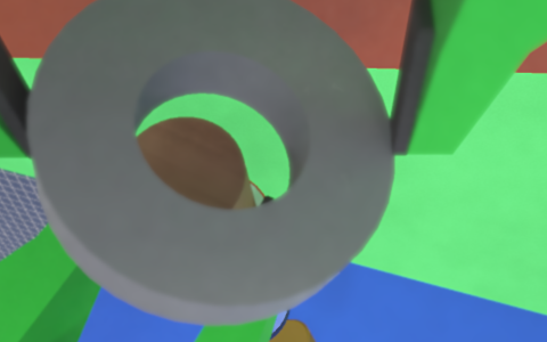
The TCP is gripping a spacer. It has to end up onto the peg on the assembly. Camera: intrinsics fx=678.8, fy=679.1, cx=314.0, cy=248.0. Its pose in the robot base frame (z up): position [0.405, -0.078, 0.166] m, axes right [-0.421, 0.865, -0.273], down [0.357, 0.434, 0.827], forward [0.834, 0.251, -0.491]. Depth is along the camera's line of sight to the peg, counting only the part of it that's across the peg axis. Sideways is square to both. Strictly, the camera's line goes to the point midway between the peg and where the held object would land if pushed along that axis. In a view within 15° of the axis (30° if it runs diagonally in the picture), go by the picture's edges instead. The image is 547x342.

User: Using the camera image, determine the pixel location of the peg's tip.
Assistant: (181, 173)
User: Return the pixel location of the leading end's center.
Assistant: (212, 163)
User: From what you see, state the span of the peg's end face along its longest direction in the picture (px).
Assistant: 128 px
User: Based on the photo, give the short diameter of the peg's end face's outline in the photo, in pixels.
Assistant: 116 px
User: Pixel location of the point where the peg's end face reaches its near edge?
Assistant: (205, 228)
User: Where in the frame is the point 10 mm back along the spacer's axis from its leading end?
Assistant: (224, 130)
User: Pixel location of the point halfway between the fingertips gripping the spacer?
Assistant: (219, 140)
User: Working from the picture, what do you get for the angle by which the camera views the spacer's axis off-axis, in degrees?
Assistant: 27°
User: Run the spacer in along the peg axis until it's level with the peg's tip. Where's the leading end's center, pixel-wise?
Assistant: (221, 188)
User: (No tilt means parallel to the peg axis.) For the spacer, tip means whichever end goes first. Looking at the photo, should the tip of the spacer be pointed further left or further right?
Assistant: It should be pointed further right.
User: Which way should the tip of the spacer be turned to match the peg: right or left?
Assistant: Right
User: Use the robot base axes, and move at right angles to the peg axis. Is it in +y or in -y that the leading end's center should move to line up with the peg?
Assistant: -y
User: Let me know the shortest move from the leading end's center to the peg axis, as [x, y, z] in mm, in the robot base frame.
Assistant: [2.6, -6.5, -0.6]
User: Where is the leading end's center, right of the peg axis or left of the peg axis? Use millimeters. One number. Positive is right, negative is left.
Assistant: 4.9
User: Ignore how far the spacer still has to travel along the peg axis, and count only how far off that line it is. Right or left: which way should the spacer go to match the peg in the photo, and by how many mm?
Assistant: Left, 4.9 mm
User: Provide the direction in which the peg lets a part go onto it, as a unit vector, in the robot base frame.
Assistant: [0.90, 0.38, -0.23]
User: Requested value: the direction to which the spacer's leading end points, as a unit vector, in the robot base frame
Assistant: [0.99, 0.11, -0.10]
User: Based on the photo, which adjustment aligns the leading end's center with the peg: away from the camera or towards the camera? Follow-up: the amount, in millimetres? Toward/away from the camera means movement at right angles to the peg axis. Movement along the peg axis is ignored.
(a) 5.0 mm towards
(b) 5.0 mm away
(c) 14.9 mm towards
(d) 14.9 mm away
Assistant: b
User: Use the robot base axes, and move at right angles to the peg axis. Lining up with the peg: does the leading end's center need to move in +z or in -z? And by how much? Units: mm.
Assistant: -z, 0.6 mm
